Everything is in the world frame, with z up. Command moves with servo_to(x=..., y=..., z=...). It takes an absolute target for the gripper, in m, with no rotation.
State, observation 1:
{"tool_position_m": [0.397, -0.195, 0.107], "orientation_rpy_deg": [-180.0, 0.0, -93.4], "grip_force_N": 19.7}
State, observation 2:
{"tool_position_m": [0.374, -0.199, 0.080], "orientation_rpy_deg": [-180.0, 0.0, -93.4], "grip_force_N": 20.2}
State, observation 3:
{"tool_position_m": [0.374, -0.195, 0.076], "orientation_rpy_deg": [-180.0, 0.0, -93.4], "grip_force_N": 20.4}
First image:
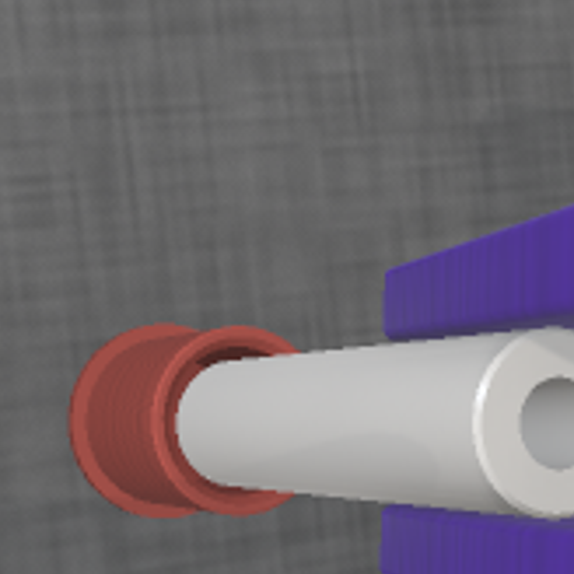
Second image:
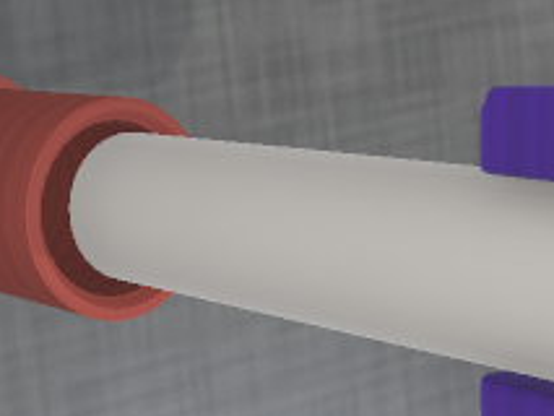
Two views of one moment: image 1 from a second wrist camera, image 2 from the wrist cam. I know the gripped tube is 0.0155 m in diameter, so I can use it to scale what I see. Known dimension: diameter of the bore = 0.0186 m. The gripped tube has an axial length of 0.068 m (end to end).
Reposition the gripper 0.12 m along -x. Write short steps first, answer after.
Now at [0.374, -0.195, 0.076]
Move by [-0.120, 0.000, 0.000]
x: 0.374 - 0.120 = 0.254
y: -0.195 + 0.000 = -0.195
z: 0.076 + 0.000 = 0.076
So: servo_to(x=0.254, y=-0.195, z=0.076)
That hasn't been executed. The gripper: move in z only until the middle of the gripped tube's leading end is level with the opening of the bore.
servo_to(x=0.374, y=-0.195, z=0.076)
